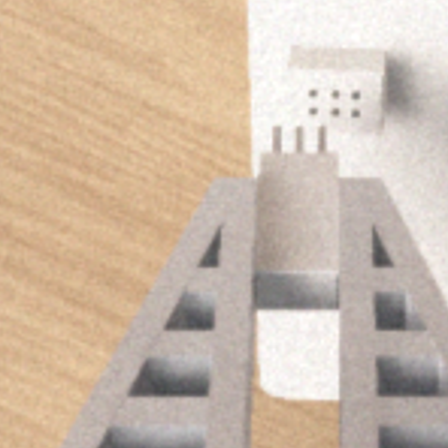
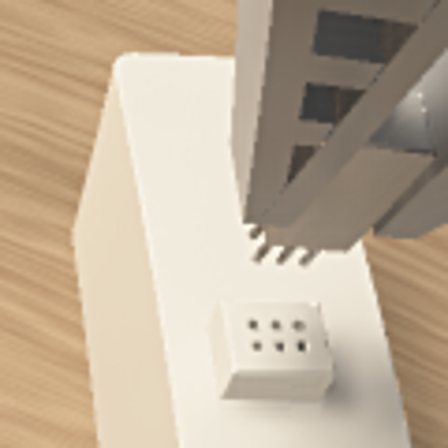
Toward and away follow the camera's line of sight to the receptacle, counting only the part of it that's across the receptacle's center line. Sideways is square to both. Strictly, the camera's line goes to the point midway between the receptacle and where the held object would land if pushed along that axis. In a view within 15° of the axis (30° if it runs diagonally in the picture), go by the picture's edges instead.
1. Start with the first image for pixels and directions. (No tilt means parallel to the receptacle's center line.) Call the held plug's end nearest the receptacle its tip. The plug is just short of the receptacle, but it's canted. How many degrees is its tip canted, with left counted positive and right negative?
+5°

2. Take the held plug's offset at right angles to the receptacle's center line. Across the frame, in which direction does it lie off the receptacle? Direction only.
left

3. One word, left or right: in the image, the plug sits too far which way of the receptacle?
left

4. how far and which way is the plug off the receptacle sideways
3.5 mm left

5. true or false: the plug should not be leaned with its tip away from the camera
false

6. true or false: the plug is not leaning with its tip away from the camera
true

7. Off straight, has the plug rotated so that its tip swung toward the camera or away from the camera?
Toward the camera

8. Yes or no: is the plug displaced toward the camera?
Yes

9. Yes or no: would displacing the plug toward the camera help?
No
